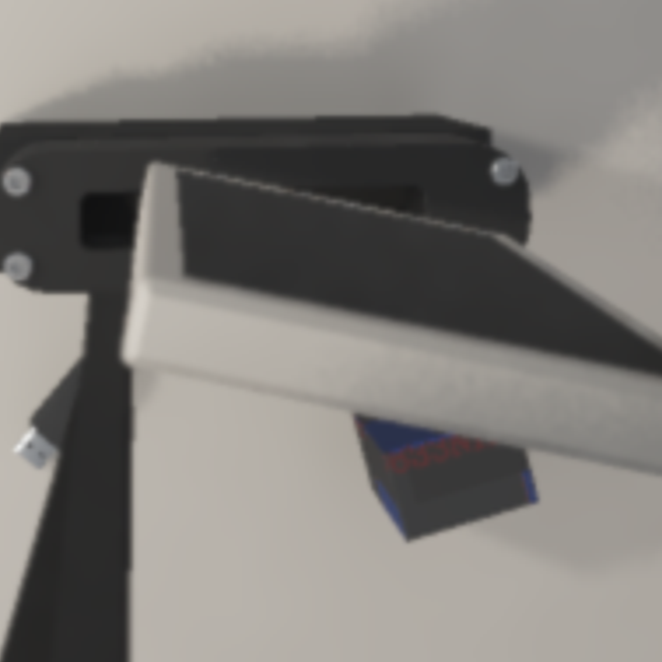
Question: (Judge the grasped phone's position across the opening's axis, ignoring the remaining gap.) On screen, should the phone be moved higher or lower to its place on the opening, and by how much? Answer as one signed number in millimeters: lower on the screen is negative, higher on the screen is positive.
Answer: -2.1 mm

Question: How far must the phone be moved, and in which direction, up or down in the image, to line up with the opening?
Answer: 2.1 mm down

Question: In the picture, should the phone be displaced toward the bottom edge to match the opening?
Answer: Yes

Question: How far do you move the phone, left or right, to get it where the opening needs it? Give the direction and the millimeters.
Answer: 9.3 mm left

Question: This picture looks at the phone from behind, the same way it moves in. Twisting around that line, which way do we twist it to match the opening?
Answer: Counterclockwise.

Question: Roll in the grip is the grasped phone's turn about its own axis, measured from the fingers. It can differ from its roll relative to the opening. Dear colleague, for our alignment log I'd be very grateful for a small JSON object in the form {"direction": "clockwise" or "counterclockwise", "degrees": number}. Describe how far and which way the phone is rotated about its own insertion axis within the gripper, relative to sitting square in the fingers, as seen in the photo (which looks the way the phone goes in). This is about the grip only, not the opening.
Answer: {"direction": "clockwise", "degrees": 13}

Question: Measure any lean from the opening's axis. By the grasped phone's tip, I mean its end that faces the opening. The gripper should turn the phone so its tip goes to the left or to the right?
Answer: So the tip goes to the left.

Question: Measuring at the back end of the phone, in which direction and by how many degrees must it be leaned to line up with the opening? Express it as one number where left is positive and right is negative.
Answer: -4°
